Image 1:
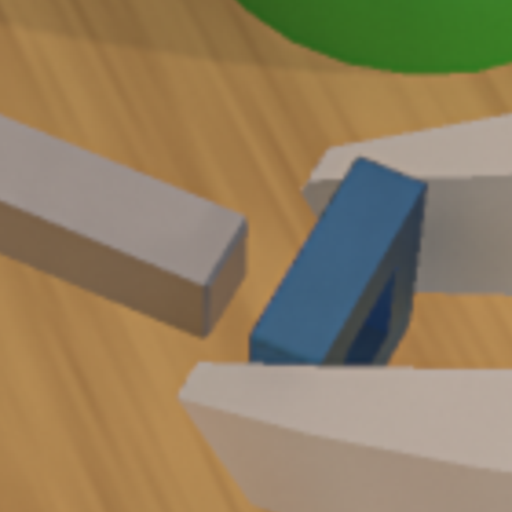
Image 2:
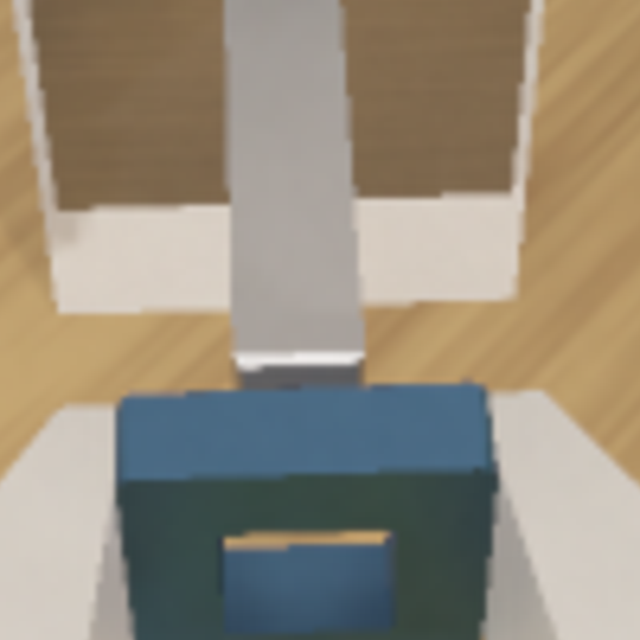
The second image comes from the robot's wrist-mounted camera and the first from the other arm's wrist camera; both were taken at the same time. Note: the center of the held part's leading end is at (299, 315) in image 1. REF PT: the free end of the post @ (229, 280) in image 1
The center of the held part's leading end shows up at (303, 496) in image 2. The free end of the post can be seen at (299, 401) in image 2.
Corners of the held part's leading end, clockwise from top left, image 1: (358, 149), (346, 297), (243, 474), (246, 336)
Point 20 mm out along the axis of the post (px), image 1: (473, 382)
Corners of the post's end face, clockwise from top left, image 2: (241, 367), (357, 362), (356, 435), (244, 439)
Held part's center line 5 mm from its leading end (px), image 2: (307, 574)
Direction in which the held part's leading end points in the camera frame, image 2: [-0.01, -0.78, 0.62]
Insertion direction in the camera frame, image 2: [-0.01, -0.78, 0.62]
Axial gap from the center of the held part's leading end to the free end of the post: 5.9 mm
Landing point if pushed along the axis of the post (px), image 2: (299, 408)
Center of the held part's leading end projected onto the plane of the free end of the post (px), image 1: (228, 285)

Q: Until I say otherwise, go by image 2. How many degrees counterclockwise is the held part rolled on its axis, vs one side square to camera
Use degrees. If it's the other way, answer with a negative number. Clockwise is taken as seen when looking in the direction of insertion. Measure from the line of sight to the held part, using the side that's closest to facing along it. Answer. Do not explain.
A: -1

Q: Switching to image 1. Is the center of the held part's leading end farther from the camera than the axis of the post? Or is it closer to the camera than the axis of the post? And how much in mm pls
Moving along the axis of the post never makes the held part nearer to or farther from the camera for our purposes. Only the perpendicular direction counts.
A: Farther, 0.5 mm
